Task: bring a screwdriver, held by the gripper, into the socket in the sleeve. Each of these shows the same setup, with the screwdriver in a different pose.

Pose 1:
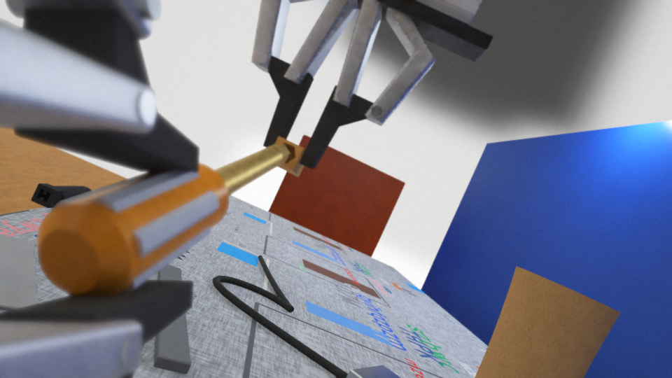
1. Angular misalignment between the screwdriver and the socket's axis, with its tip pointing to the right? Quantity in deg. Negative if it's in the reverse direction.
+9
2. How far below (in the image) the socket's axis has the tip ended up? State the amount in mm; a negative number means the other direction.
+1.6
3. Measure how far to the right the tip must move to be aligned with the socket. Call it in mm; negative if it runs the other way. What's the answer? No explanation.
+0.7
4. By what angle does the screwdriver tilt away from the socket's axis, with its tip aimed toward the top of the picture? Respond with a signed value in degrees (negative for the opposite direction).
+19
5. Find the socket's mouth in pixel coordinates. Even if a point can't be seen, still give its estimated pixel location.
(285,152)
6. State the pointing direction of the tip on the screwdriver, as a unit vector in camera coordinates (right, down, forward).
[0.16, -0.24, 0.96]

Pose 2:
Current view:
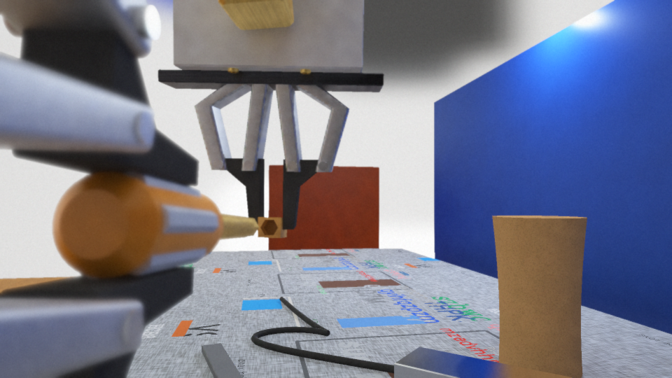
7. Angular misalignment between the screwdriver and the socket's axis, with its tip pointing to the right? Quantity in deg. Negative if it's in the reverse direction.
0
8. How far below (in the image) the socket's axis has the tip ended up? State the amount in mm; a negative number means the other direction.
0.0
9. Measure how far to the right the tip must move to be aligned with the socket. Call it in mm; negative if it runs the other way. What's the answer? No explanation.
0.0
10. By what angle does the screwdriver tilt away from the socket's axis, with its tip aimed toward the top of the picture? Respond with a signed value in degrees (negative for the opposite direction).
0
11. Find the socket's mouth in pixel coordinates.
(269,227)
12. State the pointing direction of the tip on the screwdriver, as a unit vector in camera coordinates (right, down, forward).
[0.00, 0.09, 1.00]
